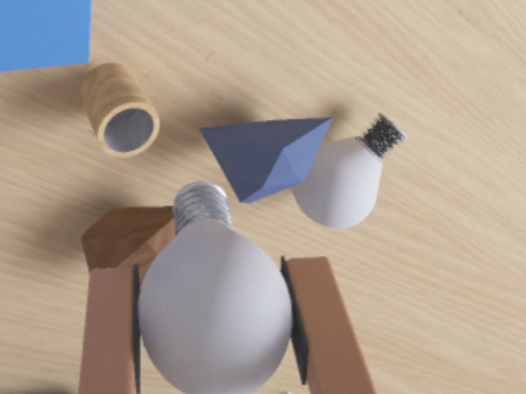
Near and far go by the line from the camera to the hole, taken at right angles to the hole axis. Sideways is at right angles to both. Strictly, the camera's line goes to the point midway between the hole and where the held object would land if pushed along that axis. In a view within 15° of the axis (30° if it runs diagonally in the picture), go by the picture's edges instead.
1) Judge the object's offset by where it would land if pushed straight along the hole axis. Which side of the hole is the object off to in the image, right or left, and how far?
Right, 7.4 mm
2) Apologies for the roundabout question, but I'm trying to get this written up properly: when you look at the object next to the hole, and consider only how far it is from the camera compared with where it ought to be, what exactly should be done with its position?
Move it closer to the camera
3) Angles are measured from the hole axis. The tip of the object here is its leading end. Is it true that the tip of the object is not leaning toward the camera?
Yes
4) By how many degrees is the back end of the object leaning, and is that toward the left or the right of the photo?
16°, toward the left.
